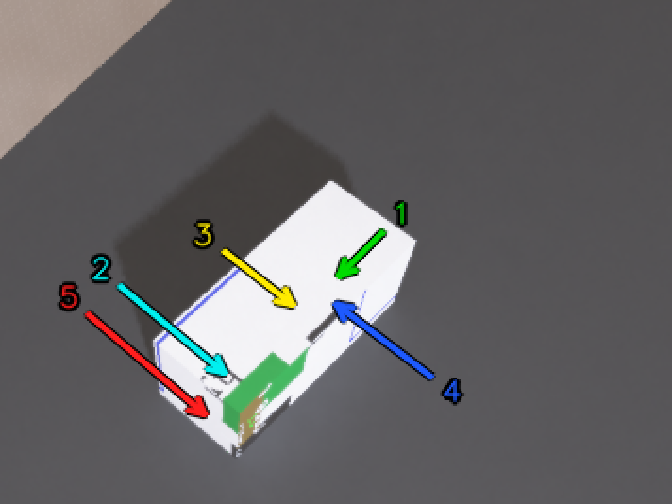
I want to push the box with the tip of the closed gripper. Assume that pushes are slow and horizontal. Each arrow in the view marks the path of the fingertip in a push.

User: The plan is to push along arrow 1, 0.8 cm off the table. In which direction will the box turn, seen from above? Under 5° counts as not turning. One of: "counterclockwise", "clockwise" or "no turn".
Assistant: no turn
